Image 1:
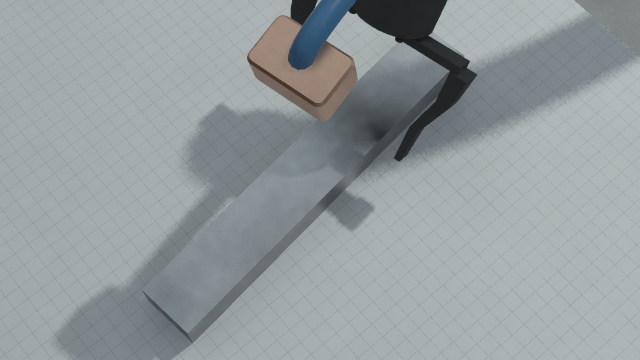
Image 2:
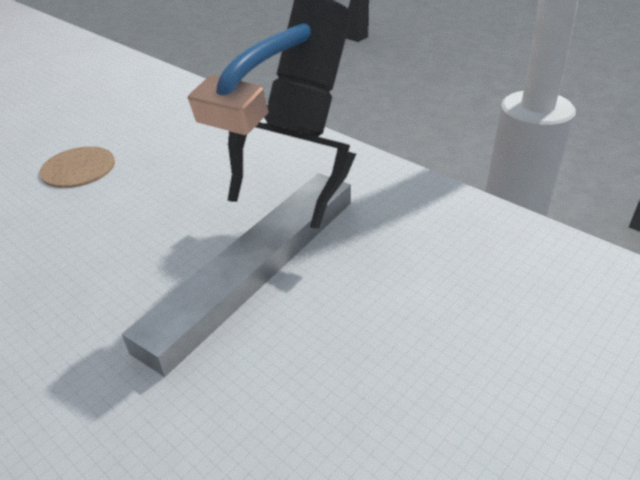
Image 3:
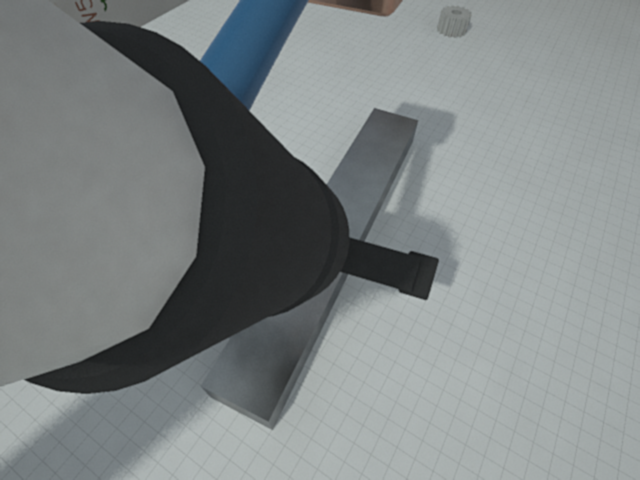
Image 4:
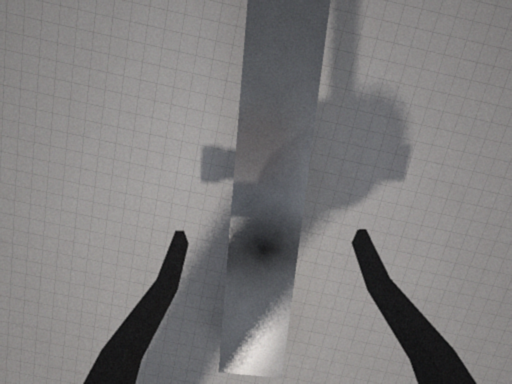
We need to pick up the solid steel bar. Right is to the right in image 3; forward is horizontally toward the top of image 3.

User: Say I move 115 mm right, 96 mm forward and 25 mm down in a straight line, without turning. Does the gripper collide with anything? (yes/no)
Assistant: yes
